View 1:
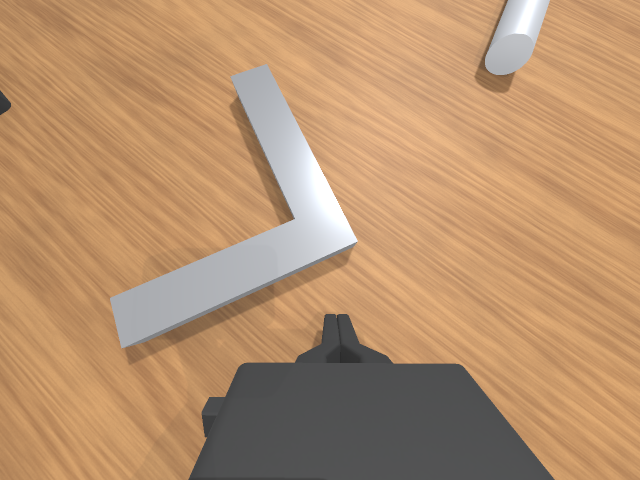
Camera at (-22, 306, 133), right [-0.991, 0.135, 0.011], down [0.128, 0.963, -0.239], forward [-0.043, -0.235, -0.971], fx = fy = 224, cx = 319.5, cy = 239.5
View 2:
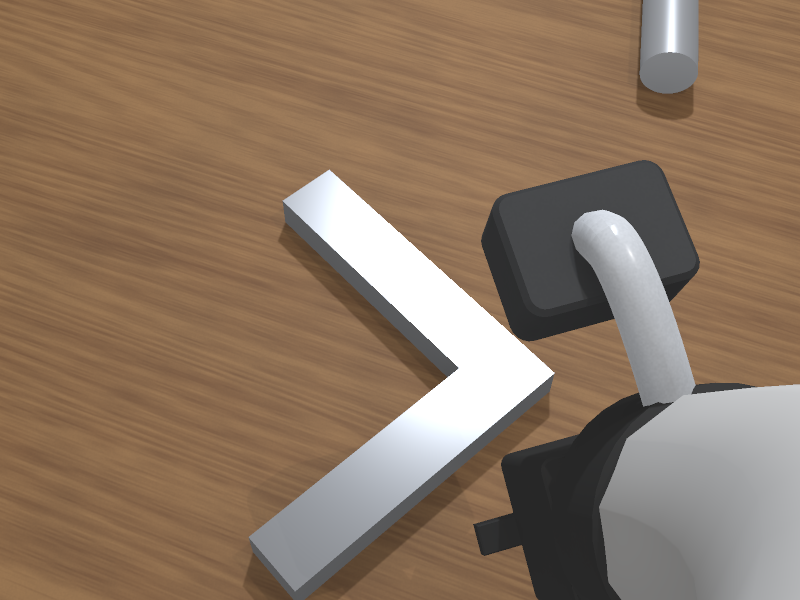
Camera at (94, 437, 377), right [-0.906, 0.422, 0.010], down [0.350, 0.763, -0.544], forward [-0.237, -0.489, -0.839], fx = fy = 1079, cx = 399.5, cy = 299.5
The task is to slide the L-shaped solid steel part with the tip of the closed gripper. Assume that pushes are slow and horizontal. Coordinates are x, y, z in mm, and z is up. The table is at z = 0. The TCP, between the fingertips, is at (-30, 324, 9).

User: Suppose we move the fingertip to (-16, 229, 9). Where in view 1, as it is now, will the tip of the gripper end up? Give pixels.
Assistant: (291, 169)

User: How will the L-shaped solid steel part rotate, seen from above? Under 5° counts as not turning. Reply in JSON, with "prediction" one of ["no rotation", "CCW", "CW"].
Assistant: {"prediction": "CCW"}
